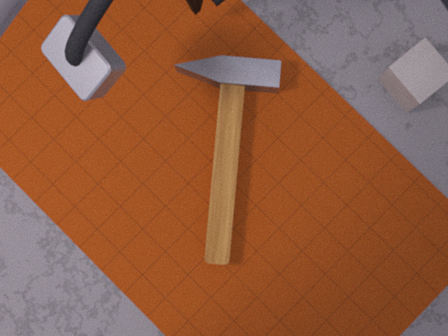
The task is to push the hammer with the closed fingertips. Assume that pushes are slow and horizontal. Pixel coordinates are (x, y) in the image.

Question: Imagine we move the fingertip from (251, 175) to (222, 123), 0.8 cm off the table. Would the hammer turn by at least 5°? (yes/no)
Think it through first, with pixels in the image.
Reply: In the image, it goes mostly up.
The center of mass is at (236, 83).
The push's line passes left of the center of mass.
Pushing up, left of the center of mass, turns it clockwise.
Answer: yes
